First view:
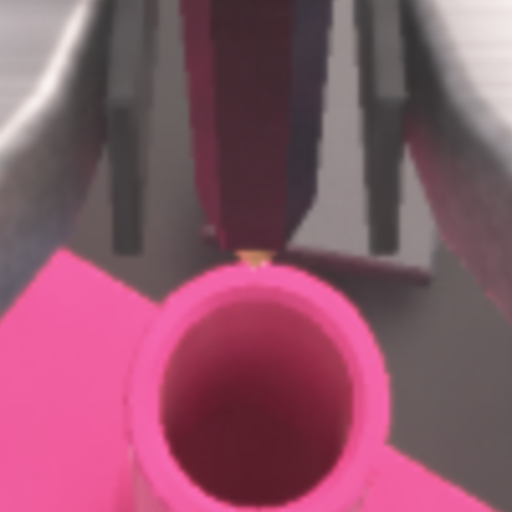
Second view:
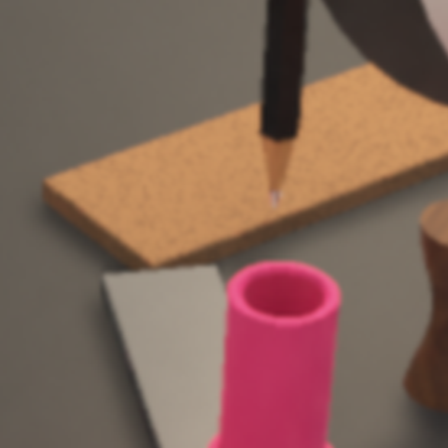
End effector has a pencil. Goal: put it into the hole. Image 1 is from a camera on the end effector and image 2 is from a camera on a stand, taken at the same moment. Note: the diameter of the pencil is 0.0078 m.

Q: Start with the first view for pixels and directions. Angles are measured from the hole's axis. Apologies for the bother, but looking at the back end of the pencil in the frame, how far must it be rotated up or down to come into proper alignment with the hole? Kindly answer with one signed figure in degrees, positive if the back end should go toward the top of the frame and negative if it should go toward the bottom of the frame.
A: +3°

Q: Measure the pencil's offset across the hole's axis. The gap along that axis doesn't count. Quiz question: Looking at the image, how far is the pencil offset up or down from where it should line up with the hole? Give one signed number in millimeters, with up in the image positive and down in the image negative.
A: +5.5 mm

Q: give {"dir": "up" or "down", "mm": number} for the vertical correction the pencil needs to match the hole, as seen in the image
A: {"dir": "down", "mm": 5.5}
